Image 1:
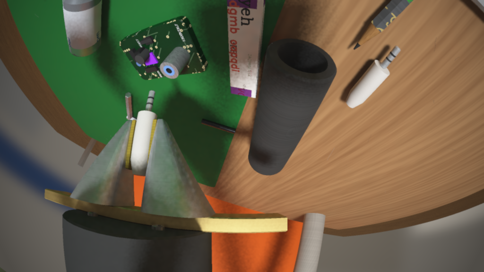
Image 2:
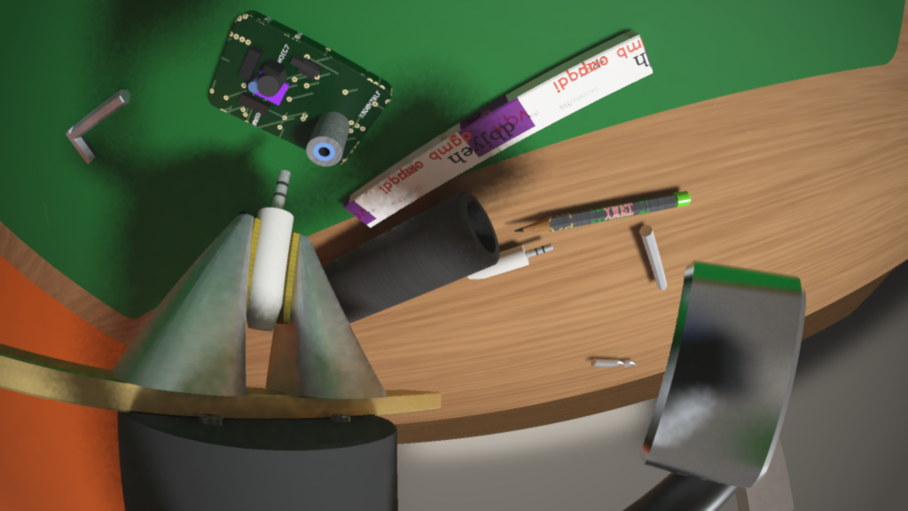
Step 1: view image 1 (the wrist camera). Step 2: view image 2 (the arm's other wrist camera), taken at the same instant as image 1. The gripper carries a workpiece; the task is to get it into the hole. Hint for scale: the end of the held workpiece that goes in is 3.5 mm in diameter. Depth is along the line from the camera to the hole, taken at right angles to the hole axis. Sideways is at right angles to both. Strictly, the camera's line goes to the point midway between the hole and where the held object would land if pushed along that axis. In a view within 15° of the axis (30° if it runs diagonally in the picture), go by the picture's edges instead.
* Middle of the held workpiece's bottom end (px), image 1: [152, 91]
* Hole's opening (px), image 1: [168, 70]
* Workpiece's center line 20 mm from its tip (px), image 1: [145, 125]
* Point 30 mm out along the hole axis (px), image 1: [139, 113]
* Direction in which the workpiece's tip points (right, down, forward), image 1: [0.00, -0.95, 0.31]
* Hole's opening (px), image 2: [324, 151]
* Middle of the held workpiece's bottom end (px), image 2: [285, 171]
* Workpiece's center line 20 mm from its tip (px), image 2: [272, 236]
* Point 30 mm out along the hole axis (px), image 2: [302, 223]
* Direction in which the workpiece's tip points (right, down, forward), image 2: [0.00, -0.95, 0.31]
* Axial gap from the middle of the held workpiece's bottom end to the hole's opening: 10.4 mm
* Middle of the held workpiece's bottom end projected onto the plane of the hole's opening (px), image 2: [294, 150]
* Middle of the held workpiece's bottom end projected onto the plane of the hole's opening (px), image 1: [161, 78]
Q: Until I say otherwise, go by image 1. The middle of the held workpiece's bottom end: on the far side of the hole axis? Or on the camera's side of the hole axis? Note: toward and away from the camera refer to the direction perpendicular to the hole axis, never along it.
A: Far side
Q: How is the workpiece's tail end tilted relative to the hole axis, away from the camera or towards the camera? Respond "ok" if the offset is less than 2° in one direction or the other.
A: ok
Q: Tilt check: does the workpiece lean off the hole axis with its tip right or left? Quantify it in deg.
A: 20° left
